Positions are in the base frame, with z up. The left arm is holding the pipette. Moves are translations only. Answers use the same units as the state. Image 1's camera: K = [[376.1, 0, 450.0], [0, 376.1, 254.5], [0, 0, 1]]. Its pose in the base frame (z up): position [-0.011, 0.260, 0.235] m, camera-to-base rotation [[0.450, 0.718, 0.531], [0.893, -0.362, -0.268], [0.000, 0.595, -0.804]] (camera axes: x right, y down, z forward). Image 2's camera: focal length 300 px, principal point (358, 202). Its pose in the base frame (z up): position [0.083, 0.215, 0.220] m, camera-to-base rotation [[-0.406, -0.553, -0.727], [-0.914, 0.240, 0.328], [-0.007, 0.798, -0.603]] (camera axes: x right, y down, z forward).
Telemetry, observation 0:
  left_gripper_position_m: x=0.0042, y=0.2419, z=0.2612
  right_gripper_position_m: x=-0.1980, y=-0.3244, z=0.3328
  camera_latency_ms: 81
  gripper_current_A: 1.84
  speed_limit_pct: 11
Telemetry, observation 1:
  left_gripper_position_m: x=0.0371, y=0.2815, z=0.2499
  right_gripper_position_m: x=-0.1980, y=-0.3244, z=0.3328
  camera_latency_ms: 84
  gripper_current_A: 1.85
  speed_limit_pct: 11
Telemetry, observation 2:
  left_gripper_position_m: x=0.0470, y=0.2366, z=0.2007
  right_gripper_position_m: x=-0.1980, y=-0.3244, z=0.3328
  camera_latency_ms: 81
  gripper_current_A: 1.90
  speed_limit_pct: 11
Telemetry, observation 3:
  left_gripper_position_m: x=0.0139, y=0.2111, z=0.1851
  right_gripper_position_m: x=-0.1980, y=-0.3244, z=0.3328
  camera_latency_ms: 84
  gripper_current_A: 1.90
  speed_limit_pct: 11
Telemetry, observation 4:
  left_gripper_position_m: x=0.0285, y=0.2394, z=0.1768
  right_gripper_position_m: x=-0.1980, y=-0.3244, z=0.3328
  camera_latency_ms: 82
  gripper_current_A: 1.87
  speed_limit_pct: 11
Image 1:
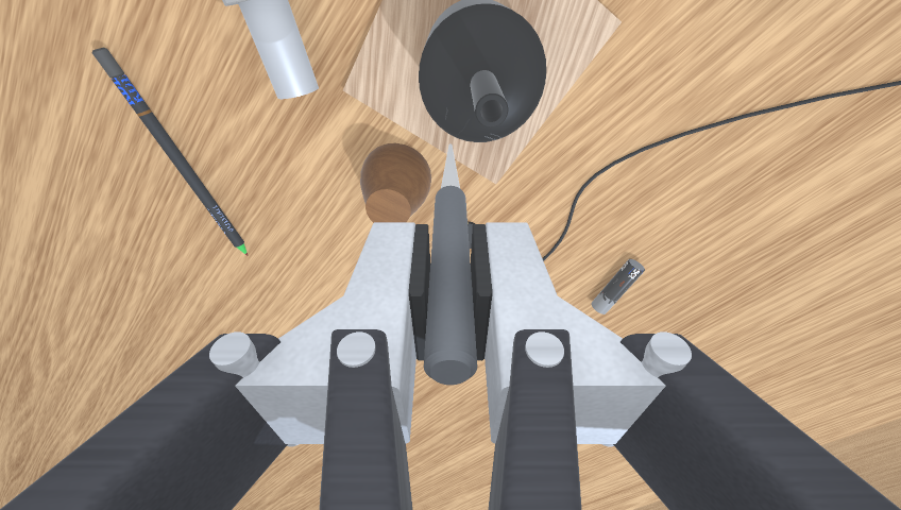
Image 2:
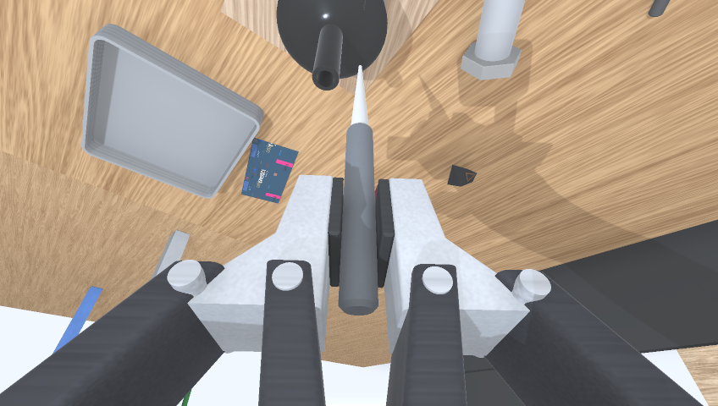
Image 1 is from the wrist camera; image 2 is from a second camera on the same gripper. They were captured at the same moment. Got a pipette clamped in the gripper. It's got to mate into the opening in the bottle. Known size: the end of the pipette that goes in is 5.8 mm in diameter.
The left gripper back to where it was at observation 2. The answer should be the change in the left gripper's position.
x=0.0185, y=-0.0028, z=0.0239
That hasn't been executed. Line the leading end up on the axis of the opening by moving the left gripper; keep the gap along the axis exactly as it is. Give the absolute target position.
x=0.0263, y=0.2560, z=0.1768
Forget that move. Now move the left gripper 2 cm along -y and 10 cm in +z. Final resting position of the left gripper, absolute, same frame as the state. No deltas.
x=0.0285, y=0.2194, z=0.2768
